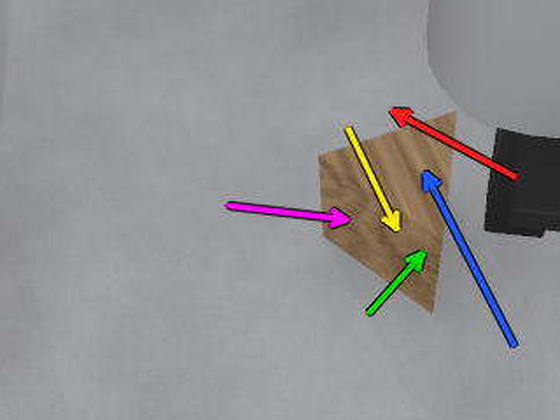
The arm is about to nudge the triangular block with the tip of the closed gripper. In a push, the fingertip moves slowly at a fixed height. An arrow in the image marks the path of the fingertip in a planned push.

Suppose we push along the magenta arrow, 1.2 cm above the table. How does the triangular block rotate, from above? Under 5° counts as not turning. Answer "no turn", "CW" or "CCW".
no turn

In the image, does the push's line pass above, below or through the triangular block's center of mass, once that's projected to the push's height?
Through it

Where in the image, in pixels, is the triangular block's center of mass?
(403, 209)

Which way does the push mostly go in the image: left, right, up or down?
right

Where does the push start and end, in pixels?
From (228, 205) to (346, 219)
